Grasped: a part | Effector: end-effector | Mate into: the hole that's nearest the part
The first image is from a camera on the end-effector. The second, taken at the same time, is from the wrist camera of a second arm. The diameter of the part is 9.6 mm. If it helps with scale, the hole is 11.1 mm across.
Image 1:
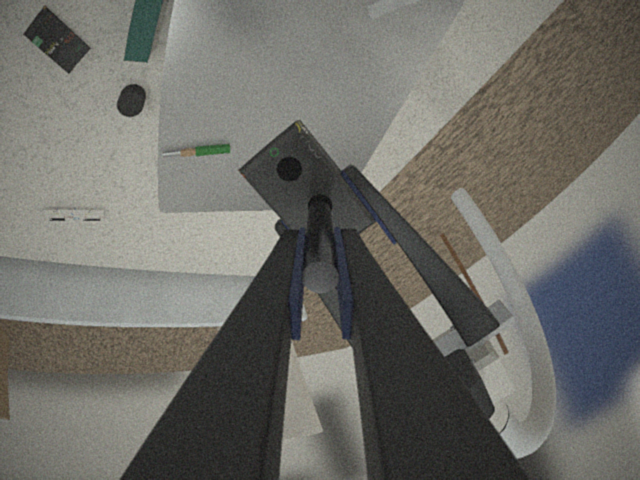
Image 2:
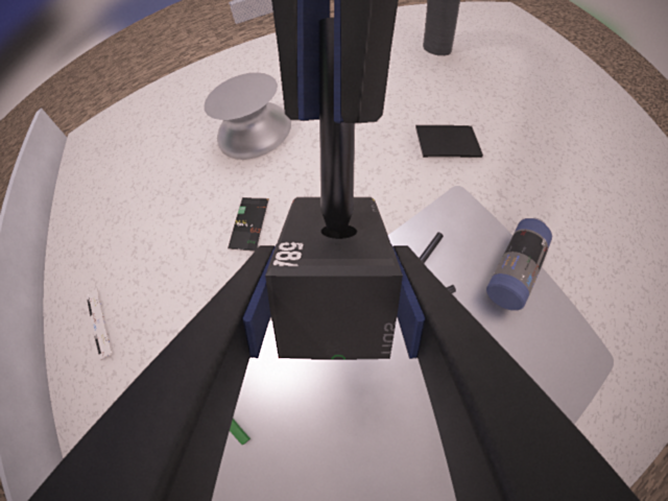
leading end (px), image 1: (319, 208)
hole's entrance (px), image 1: (320, 206)
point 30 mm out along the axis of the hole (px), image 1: (320, 231)
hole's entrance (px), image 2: (339, 231)
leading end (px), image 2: (337, 227)
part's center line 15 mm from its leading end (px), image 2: (337, 178)
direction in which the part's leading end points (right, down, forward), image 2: [0.00, 0.89, 0.46]
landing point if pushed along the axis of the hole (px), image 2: (337, 231)
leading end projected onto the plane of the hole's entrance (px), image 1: (319, 207)
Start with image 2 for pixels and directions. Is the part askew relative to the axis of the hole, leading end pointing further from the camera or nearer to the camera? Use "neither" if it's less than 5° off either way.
neither
